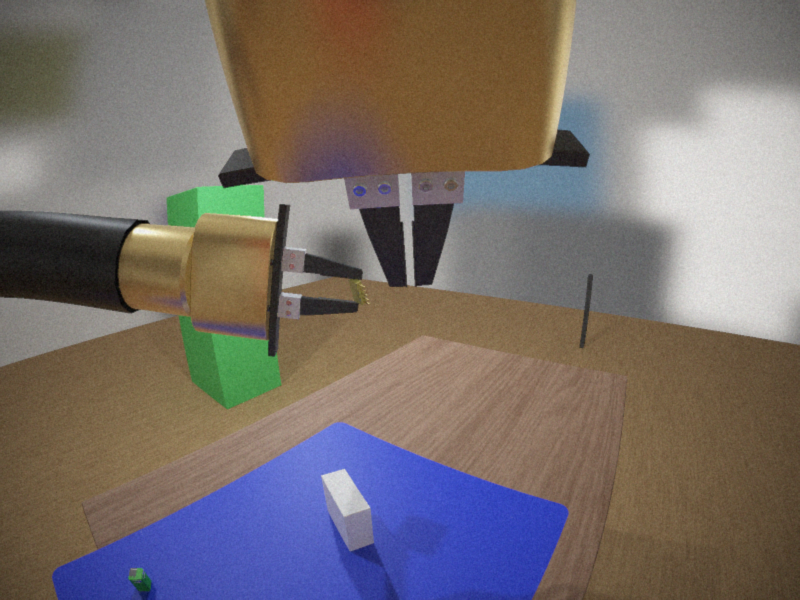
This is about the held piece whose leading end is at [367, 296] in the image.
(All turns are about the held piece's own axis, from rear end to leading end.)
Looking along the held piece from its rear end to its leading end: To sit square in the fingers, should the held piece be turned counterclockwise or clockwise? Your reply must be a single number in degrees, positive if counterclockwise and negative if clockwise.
24.2
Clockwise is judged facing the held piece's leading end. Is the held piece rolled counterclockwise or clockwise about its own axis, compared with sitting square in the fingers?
counterclockwise
